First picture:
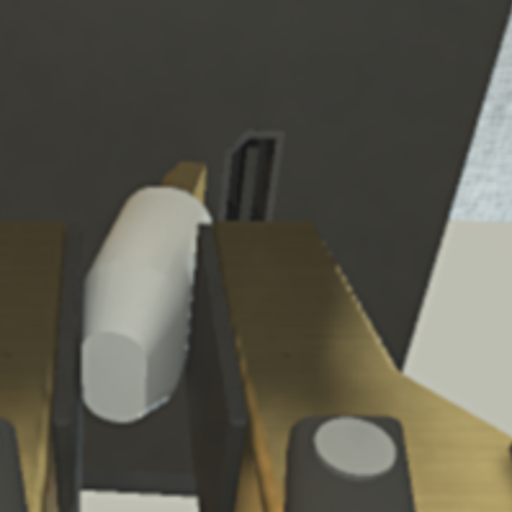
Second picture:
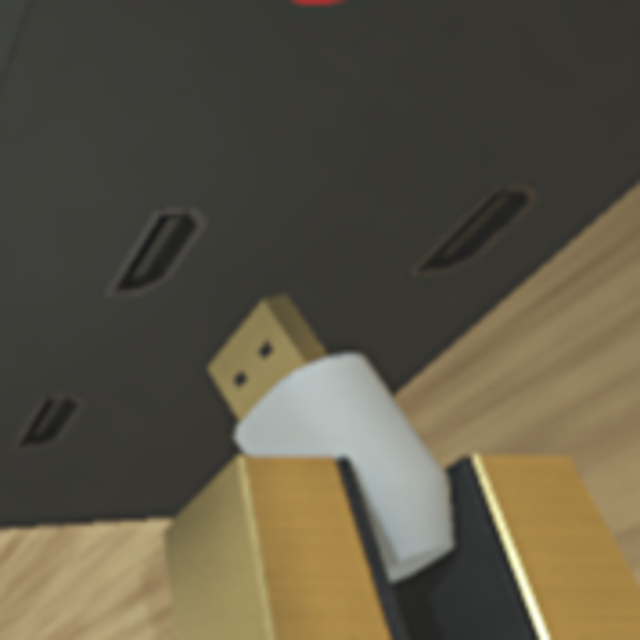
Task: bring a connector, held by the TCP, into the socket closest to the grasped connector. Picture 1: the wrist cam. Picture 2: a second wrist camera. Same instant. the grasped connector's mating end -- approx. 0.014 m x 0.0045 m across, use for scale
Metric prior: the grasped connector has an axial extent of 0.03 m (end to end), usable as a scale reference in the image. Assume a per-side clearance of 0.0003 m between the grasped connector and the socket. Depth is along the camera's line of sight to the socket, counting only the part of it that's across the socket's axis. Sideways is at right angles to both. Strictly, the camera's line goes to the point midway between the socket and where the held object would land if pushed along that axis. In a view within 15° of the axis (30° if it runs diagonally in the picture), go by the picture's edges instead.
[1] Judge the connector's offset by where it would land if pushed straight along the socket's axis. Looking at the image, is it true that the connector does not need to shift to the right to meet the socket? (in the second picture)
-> Yes

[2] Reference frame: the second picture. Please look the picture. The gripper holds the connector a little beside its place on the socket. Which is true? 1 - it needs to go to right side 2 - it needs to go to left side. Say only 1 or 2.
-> 2

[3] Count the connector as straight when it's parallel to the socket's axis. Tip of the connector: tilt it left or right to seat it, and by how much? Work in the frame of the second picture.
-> Right by 10.0°

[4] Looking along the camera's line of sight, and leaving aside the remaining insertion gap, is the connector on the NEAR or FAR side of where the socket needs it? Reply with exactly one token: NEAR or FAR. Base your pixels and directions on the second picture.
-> FAR
